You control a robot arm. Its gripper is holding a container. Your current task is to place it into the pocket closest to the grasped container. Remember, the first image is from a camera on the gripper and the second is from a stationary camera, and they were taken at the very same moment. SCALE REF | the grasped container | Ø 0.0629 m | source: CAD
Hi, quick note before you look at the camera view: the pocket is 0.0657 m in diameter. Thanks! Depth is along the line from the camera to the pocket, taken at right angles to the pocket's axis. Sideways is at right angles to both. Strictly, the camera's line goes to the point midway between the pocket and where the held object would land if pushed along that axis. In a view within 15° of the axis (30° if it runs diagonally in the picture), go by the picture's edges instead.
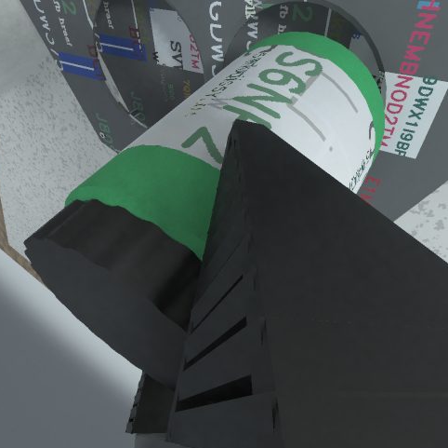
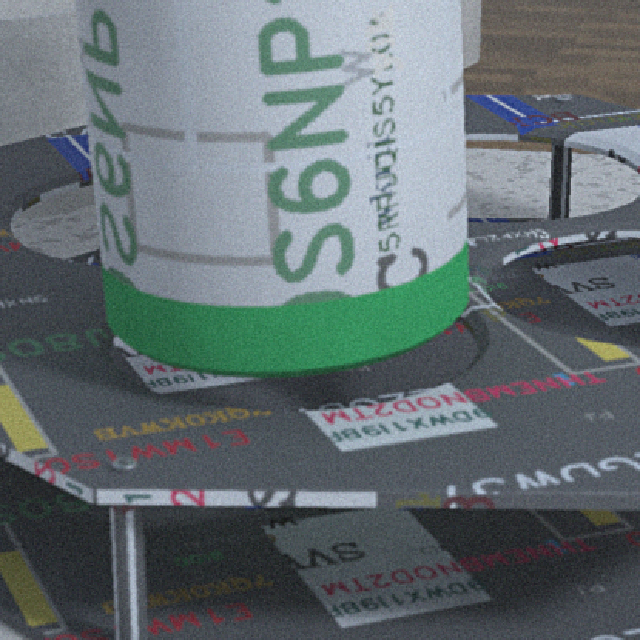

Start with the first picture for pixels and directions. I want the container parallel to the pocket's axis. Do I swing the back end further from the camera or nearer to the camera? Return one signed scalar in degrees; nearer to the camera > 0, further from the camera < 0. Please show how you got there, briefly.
If it were straight, the container would be seen about 32° from end-on
It's seen about 35° from end-on
Its back end leans 35 - 32 = 3° further from the camera, so its leading end points nearer to the camera
=> 3

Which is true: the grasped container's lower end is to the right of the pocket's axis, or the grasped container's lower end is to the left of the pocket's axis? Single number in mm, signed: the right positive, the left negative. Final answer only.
7.4
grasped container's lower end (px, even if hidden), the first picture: (297, 122)
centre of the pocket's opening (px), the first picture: (290, 102)
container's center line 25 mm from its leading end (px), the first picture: (268, 157)
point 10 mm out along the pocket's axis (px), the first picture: (279, 113)
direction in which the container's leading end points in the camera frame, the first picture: [0.53, -0.68, 0.51]
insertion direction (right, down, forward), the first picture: [0.52, -0.65, 0.55]
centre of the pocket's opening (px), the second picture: (293, 333)
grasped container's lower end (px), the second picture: (288, 311)
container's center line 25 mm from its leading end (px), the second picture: (278, 174)
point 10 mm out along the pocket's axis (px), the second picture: (292, 280)
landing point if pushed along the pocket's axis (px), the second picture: (288, 348)
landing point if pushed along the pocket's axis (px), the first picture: (304, 114)

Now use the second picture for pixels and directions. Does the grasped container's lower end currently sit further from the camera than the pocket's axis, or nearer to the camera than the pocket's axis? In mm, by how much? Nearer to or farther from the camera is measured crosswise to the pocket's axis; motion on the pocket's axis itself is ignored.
nearer, 7.4 mm
